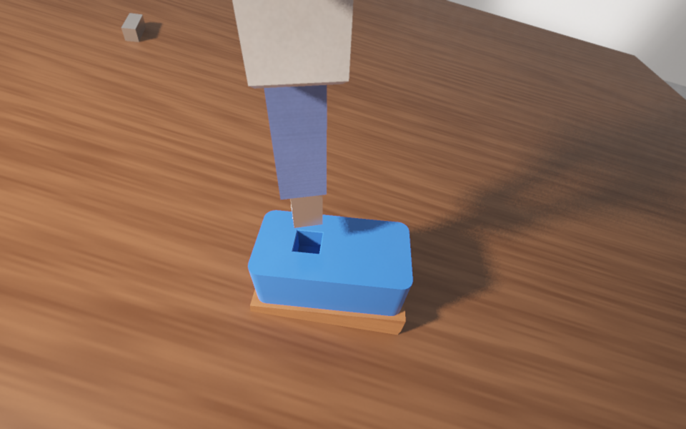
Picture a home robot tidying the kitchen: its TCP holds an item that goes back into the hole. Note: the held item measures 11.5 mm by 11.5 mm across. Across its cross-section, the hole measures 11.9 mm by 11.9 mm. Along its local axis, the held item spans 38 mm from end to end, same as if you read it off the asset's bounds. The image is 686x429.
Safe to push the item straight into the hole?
No. Roll the item 17 degrees clockwise, as seen from its tail end. Then guide it straight in.

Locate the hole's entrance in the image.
[308, 241]

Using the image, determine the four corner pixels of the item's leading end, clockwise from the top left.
[291, 207], [318, 204], [322, 224], [294, 228]

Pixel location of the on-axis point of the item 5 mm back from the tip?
[306, 207]

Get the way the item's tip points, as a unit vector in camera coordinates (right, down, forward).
[-0.04, 0.68, 0.73]

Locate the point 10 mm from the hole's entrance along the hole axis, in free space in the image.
[307, 227]

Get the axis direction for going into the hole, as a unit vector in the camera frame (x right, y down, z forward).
[-0.05, 0.66, 0.75]

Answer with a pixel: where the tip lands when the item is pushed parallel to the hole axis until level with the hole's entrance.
[308, 241]

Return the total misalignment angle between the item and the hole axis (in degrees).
1 degree
